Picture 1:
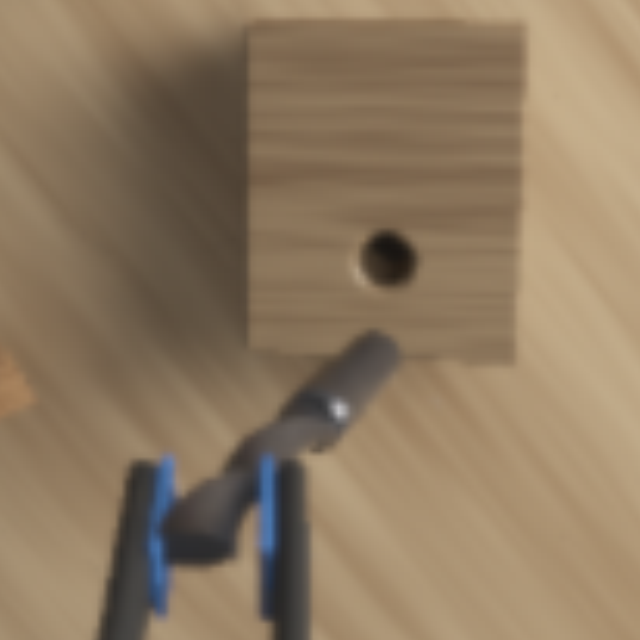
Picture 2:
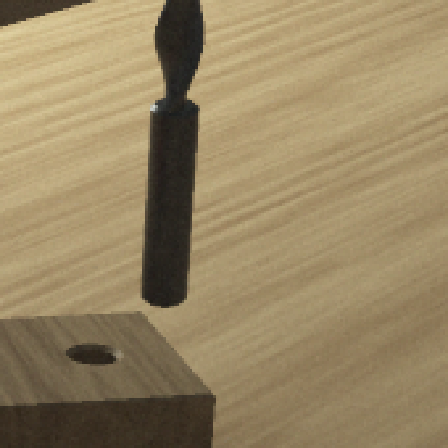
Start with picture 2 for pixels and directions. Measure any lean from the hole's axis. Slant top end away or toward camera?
away
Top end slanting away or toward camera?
toward
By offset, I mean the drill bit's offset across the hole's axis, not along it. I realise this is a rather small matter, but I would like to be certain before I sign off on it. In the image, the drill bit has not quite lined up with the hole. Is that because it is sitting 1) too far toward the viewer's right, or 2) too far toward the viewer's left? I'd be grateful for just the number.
1
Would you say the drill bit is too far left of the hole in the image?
No
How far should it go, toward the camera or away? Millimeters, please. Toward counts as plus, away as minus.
+4.0 mm
